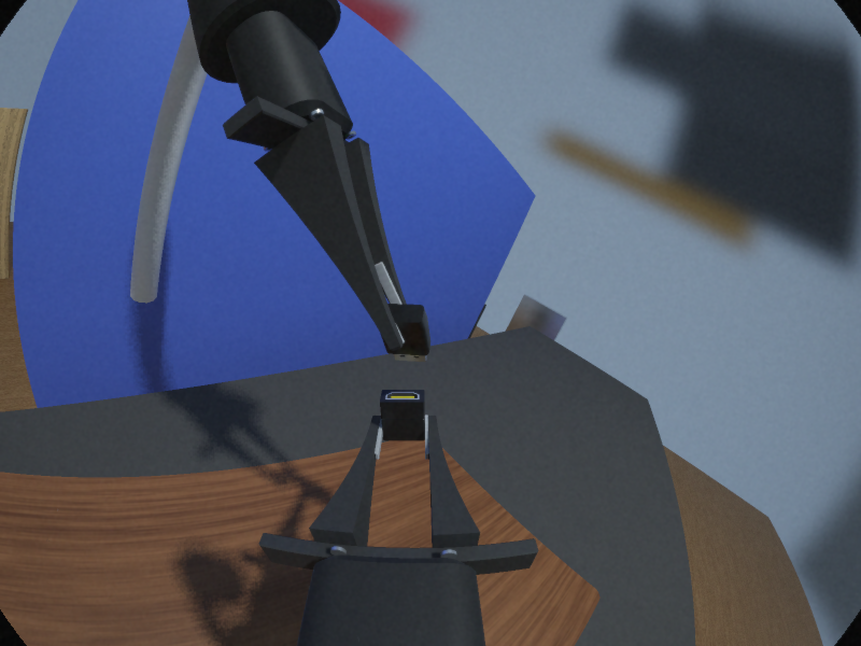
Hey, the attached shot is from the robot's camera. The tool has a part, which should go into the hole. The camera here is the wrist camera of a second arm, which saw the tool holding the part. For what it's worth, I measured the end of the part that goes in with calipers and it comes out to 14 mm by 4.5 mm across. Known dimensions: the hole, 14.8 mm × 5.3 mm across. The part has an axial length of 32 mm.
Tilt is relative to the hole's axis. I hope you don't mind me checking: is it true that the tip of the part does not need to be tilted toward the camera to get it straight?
No
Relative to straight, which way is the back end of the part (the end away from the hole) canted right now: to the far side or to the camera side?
Camera side
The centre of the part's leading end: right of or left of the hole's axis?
right
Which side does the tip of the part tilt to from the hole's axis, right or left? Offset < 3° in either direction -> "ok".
right
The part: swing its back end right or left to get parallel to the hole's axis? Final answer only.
right
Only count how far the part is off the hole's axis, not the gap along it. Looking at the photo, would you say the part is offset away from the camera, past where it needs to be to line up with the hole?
No
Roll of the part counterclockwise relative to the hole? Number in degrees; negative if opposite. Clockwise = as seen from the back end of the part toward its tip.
-9
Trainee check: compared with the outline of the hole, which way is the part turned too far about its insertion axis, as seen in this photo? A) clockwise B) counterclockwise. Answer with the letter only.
A
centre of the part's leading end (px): (411, 357)
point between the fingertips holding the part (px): (403, 336)
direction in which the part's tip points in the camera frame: [0.08, 0.60, 0.80]
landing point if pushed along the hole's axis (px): (412, 397)
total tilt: 34°
